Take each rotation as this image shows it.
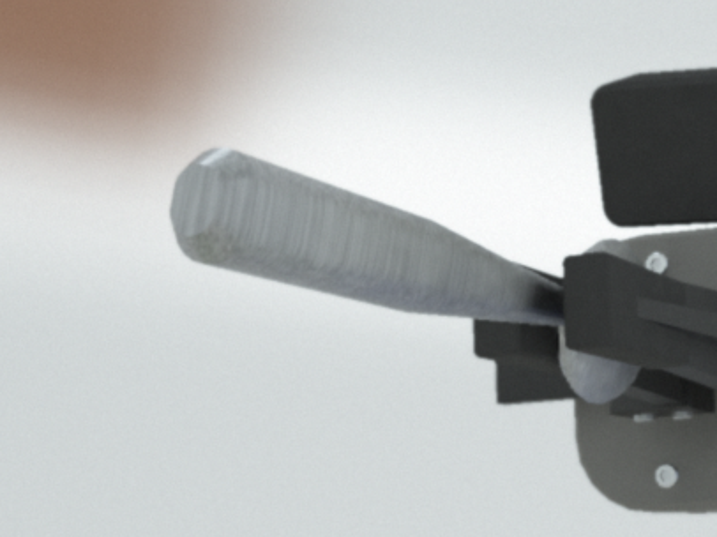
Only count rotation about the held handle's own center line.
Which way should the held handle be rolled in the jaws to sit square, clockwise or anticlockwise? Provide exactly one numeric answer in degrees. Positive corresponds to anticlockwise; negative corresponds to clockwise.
12
